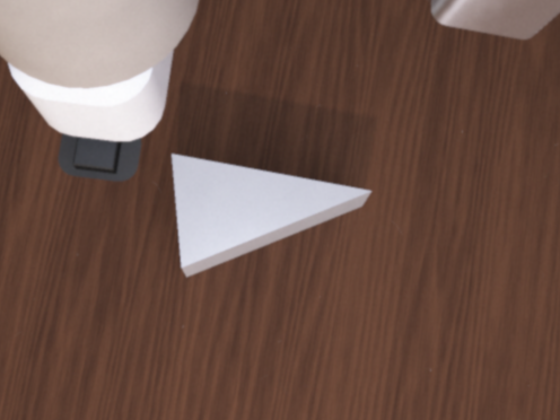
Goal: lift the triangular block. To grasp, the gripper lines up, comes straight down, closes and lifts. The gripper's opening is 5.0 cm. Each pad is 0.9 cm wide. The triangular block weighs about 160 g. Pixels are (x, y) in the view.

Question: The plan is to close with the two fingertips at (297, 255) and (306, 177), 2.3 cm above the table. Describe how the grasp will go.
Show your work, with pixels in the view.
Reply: Way in: clear.
The fingers overlap it by 1.8 cm from their tips.
Width at the pads: 2.6 cm
Once gripped, the pads press on it about 15° from head-on.
Weight: about 160 g
Center of mass: (241, 211), 3.8 cm horizontally from the middle of where it's gripped
The pads can hold that.
Answer: It's held firmly, and lifts cleanly.
